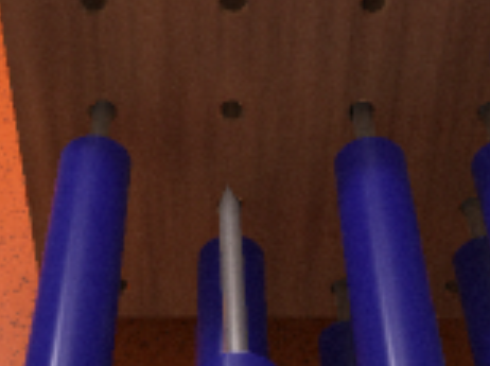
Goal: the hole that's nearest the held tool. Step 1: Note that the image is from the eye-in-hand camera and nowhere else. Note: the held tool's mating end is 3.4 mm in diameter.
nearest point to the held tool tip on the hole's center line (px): [232, 181]
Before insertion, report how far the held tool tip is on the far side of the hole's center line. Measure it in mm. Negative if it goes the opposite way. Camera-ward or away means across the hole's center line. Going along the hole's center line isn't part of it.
1.3
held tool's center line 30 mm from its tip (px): [235, 325]
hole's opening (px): [232, 112]
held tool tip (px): [228, 187]
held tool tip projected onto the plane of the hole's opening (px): [227, 117]
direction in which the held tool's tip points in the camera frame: [-0.03, -0.60, 0.80]
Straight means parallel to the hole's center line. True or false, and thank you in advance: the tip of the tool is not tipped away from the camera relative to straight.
False
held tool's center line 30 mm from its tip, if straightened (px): [228, 330]
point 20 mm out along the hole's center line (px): [232, 190]
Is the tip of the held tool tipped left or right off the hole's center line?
left
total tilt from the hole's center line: 3 deg
